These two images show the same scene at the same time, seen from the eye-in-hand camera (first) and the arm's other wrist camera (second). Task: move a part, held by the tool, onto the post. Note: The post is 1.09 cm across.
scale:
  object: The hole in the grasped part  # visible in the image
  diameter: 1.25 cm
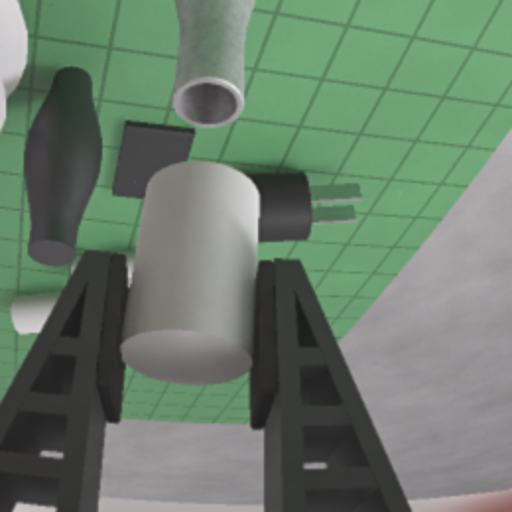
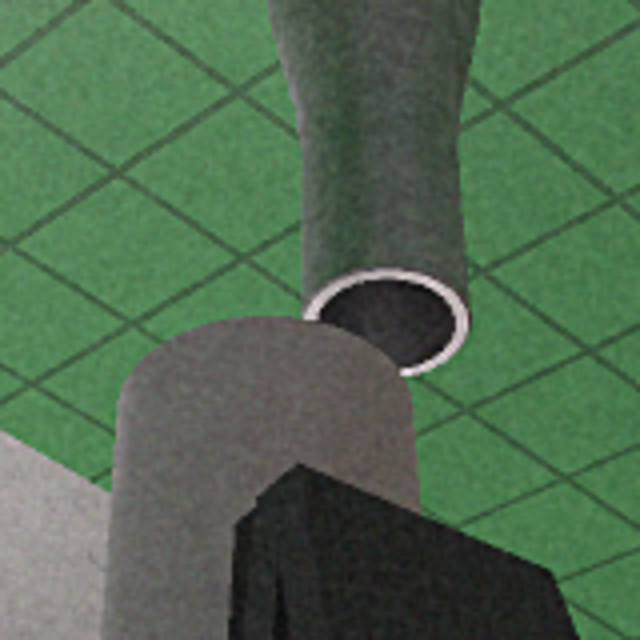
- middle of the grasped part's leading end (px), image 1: (202, 196)
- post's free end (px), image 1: (207, 104)
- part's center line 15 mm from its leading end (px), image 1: (193, 280)
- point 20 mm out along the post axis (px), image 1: (201, 209)
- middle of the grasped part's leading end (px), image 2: (265, 412)
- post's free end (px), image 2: (386, 325)
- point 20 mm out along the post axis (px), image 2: (396, 601)
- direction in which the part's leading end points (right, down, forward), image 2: [-0.01, -0.63, 0.78]
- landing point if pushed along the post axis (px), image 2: (269, 272)
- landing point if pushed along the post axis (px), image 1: (205, 143)
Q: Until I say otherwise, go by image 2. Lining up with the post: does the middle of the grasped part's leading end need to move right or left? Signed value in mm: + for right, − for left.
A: +7
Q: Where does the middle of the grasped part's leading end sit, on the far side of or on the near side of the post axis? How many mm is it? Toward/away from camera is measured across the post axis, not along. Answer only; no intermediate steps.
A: 5 mm to the near side
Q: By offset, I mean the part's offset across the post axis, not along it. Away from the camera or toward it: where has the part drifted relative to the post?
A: Toward it
